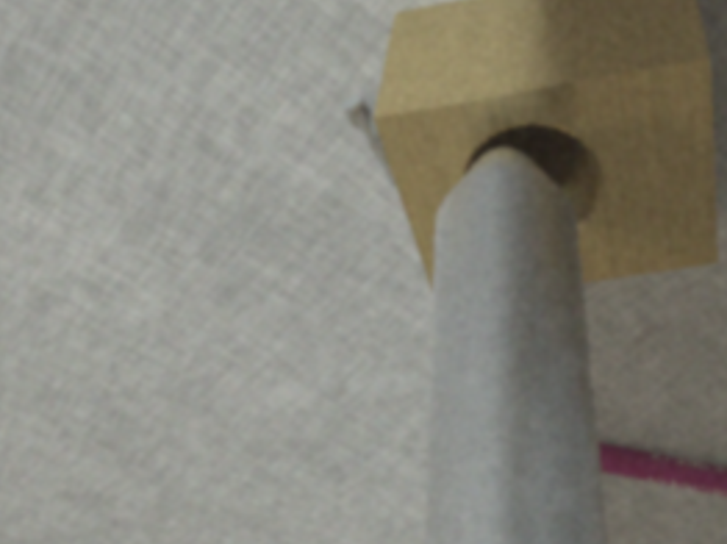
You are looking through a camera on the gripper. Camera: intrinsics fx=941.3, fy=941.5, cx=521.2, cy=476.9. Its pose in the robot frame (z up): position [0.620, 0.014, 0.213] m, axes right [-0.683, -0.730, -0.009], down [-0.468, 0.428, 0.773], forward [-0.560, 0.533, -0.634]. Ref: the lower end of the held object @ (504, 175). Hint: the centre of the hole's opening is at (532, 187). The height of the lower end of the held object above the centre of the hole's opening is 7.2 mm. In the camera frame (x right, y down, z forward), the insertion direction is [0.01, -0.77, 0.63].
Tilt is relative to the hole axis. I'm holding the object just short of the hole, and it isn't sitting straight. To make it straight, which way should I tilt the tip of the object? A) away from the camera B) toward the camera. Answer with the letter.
A

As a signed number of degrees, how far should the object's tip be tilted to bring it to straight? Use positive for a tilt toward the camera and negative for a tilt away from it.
-4.4°

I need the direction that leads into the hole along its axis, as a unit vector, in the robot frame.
[0.00, 0.00, -1.00]

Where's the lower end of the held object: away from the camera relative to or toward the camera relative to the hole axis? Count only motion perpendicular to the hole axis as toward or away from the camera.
toward

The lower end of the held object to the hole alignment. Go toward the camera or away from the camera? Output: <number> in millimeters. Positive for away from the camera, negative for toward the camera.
7.3

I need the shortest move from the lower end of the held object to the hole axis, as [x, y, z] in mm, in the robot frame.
[-9.2, 1.1, 0.0]

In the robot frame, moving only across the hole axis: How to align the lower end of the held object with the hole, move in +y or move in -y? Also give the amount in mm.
1.1 mm +y

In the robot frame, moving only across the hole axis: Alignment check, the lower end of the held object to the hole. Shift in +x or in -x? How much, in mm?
9.2 mm -x

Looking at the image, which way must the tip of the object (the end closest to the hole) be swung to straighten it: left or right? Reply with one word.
right

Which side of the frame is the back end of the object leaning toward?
Right

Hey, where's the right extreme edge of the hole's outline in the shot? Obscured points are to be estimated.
(599, 188)

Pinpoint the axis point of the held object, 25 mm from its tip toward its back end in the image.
(507, 264)

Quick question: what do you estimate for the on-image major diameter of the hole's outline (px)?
133

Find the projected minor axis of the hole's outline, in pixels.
115

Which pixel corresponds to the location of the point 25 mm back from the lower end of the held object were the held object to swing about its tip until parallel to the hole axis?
(502, 255)
